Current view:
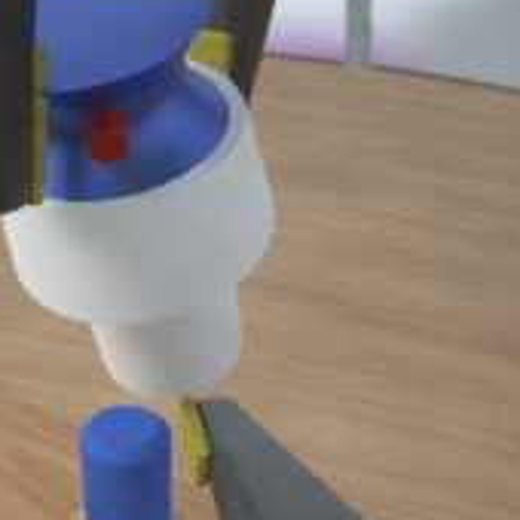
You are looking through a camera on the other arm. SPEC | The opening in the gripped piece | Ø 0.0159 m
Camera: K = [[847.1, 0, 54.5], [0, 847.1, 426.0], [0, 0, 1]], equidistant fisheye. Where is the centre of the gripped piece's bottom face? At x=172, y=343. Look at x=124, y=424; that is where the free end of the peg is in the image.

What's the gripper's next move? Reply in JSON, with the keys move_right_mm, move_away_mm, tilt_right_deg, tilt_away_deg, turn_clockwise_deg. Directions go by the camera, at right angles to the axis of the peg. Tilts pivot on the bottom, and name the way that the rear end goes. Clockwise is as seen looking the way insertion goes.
{"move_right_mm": -7.7, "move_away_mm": 4.2, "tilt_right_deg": 10, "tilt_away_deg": 18, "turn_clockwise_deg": 0}
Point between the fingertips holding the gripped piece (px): x=125, y=169
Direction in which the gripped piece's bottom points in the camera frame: [0.27, 0.56, 0.79]
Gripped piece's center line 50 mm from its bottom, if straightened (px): x=164, y=2
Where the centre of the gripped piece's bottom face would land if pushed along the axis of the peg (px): x=172, y=439
